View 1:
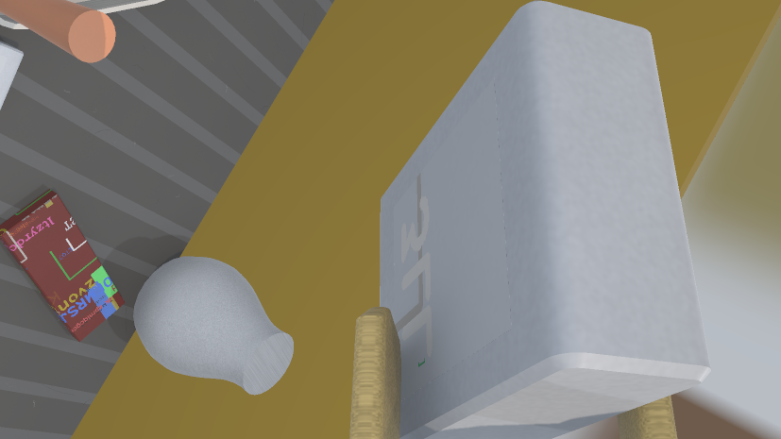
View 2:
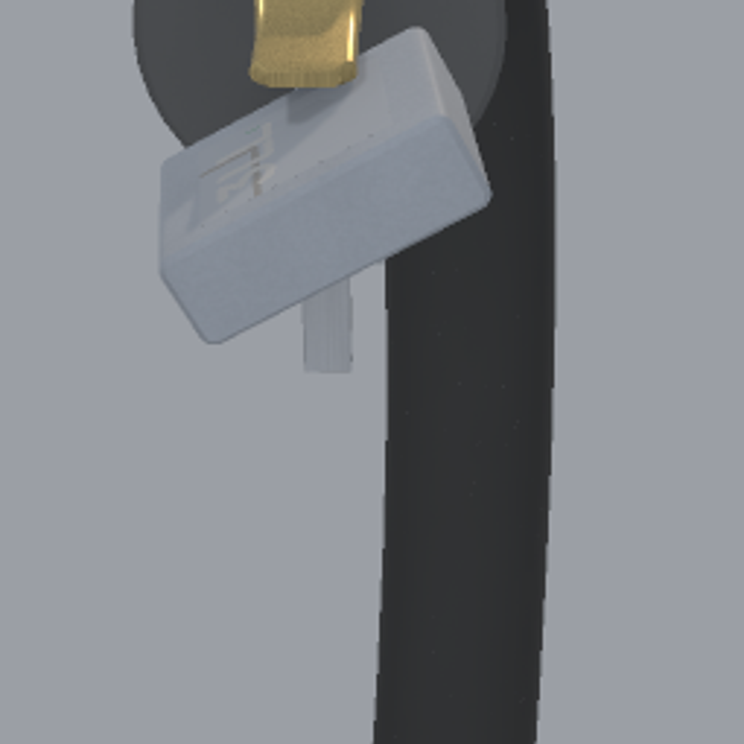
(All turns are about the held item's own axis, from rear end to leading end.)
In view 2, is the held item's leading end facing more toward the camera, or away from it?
toward
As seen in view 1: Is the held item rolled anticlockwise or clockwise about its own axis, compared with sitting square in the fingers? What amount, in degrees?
clockwise, 27 deg
